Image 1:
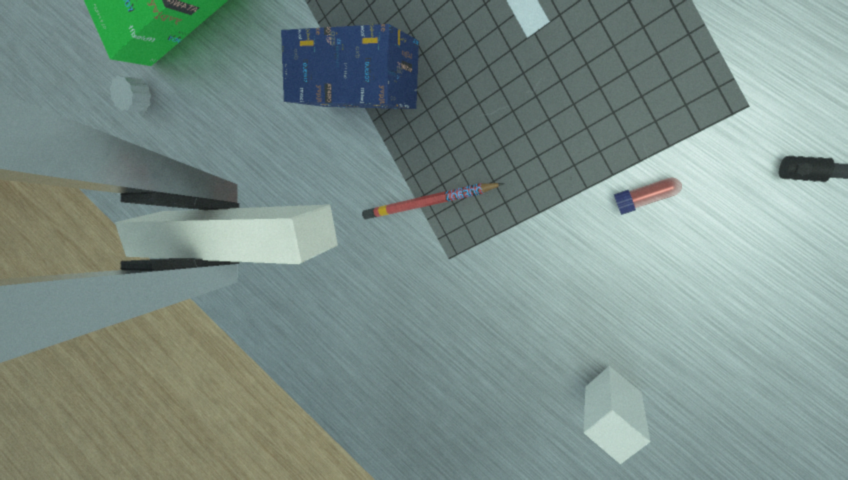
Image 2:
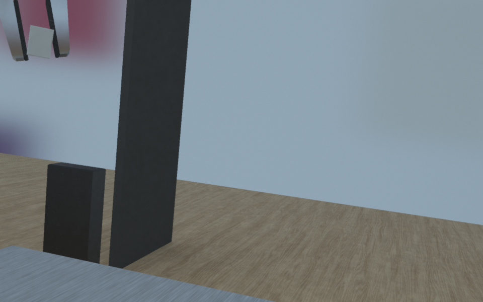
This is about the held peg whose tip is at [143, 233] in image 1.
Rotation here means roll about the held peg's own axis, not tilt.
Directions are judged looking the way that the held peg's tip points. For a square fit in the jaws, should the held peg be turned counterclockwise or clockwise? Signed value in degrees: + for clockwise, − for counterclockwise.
17
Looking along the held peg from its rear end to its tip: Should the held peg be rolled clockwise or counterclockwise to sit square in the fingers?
clockwise
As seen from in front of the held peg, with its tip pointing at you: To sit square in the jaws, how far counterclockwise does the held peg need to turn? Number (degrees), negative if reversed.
17
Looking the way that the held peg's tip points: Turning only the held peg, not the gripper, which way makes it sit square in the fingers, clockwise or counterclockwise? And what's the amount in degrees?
clockwise, 17°
